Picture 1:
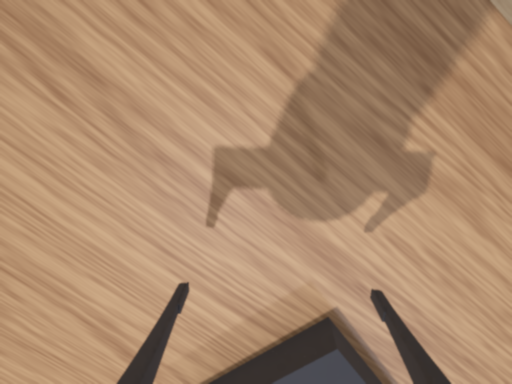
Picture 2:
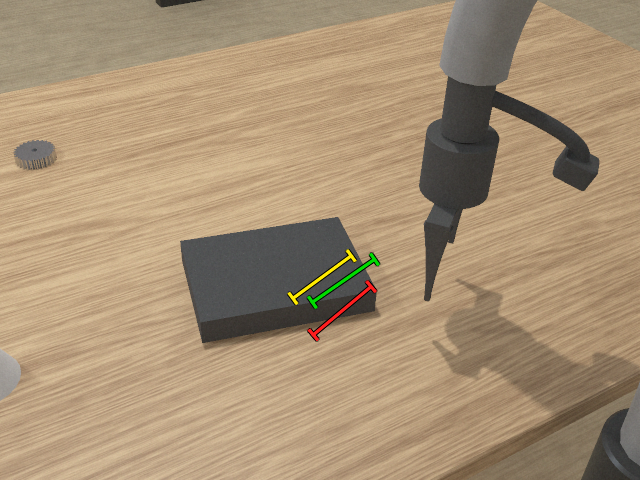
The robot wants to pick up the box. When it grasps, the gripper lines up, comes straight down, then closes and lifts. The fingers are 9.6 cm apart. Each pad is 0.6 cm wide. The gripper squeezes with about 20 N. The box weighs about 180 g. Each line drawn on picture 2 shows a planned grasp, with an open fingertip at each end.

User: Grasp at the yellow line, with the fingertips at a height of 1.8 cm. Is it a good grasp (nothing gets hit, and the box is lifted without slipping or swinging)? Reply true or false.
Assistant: false
